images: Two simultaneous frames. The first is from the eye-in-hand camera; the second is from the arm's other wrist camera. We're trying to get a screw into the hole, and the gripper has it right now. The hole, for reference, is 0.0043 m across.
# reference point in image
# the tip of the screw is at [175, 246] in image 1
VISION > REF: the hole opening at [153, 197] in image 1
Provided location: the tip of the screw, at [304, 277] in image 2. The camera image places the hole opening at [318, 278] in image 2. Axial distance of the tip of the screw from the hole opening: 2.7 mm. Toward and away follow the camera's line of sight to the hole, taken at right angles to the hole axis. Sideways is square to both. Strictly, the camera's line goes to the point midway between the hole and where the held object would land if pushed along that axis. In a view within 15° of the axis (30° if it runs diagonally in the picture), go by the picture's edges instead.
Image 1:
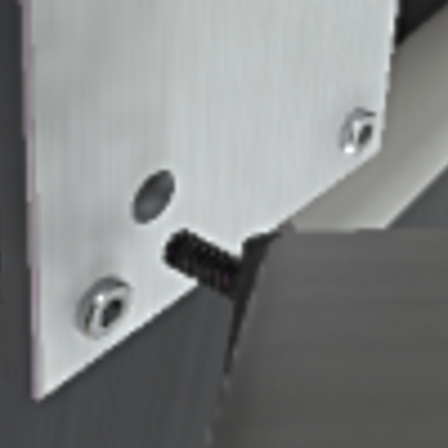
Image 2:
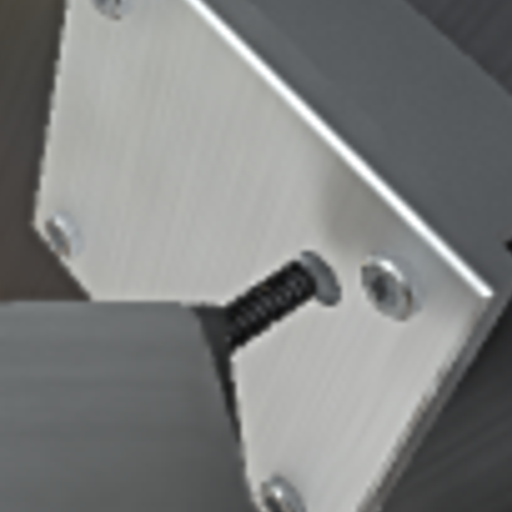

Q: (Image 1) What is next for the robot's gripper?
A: Tilt the screw's rear end 3° to the far side, pivoting on its tip. Shift the screw 2.3 mm toward the top of the picture and 1.9 mm to the near side. Then push it straight in.
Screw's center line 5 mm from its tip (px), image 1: [225, 273]
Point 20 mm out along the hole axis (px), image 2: [87, 427]
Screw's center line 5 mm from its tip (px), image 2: [248, 316]
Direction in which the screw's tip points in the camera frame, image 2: [0.78, -0.39, 0.49]
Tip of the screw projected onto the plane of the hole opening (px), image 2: [333, 259]
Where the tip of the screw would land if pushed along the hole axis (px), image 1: [148, 231]
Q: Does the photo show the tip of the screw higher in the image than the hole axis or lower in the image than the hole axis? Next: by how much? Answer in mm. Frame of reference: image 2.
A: 0.6 mm higher
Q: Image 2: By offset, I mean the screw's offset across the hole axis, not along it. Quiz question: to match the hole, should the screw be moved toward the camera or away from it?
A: Away from it
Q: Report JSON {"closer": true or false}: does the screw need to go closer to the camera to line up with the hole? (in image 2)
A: {"closer": false}
